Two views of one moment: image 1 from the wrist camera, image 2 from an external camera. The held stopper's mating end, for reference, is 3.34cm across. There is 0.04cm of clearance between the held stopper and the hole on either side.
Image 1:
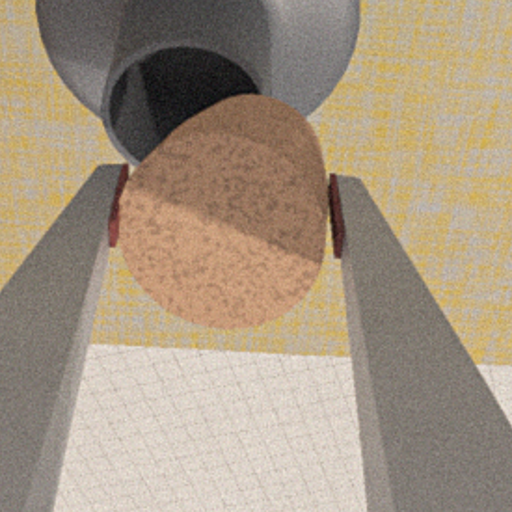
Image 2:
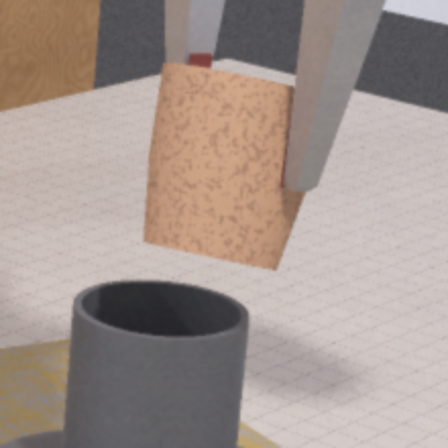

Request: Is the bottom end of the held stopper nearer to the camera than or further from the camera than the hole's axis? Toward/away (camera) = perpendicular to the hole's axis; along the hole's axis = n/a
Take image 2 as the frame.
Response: Nearer

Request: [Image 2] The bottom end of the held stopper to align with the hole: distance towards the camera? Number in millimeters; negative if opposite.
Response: -11.9

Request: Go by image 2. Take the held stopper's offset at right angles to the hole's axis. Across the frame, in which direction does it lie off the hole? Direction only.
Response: right

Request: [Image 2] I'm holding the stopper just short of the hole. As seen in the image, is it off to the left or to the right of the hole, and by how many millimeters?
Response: To the right, 9.1 mm

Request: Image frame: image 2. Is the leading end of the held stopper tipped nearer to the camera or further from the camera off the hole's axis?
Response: Nearer

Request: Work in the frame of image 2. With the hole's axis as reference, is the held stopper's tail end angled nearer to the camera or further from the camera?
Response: Further

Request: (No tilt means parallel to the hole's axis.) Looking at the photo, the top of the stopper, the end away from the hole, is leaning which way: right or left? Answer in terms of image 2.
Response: right

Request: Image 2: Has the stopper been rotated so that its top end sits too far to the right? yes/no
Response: yes
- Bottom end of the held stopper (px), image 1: (254, 160)
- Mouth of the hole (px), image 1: (186, 115)
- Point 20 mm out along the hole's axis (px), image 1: (180, 169)
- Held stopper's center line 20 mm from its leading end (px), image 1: (237, 197)
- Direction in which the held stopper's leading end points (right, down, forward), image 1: [0.17, -0.30, 0.94]
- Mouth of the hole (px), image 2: (161, 308)
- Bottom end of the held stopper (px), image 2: (209, 256)
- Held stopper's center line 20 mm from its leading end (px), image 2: (230, 161)
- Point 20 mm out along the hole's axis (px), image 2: (169, 219)
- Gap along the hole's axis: 16.5 mm
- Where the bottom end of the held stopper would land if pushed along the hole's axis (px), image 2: (202, 331)
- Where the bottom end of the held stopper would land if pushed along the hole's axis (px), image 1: (254, 116)
